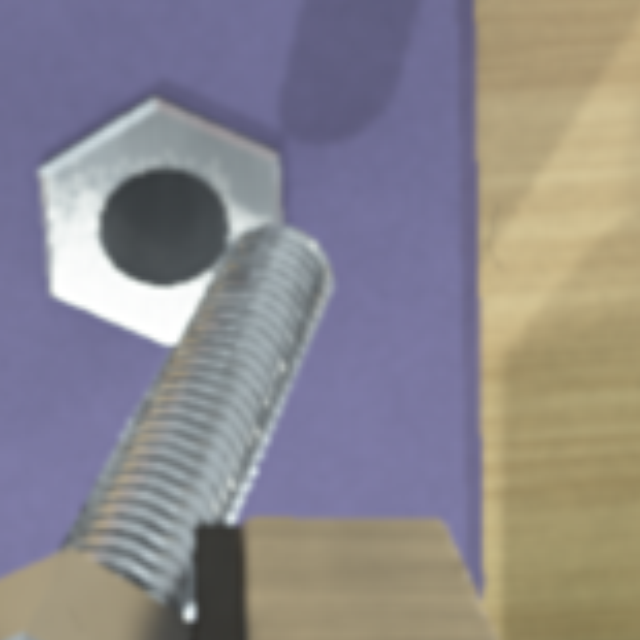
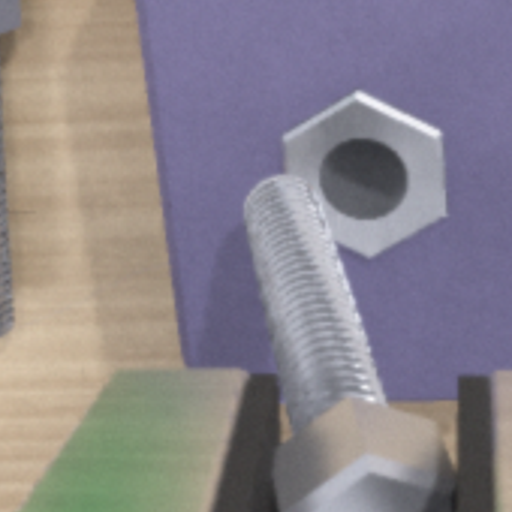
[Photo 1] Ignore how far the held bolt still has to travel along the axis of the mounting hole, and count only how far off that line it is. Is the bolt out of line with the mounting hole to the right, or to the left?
right
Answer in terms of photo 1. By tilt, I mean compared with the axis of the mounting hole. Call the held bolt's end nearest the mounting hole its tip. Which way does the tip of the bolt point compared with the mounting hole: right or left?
Right
